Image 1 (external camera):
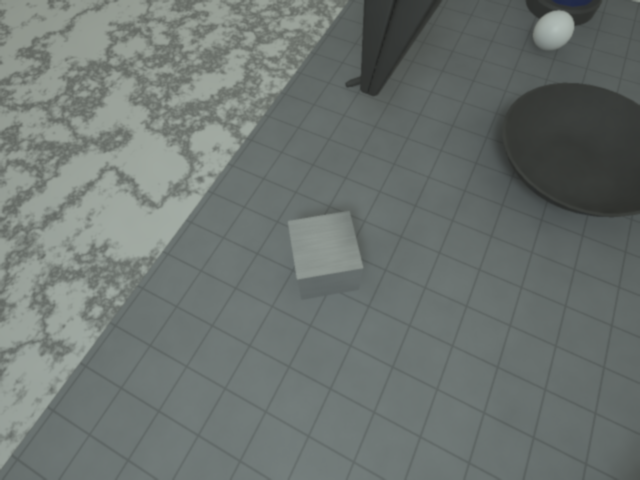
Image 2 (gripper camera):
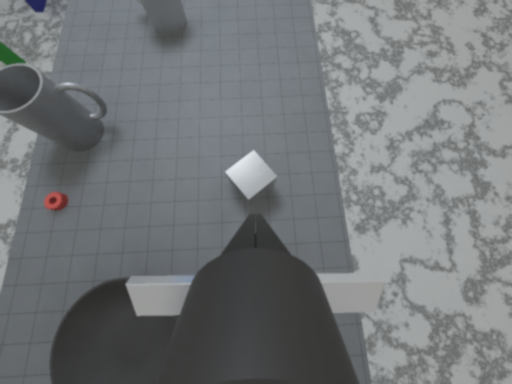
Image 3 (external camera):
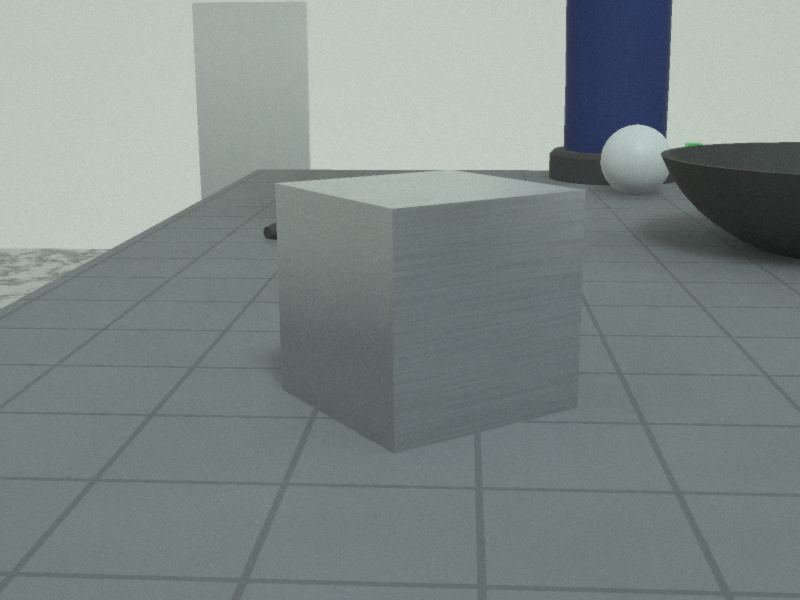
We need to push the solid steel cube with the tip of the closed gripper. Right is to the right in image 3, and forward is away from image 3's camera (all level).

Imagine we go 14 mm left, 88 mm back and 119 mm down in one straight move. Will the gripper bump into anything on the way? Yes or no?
Yes
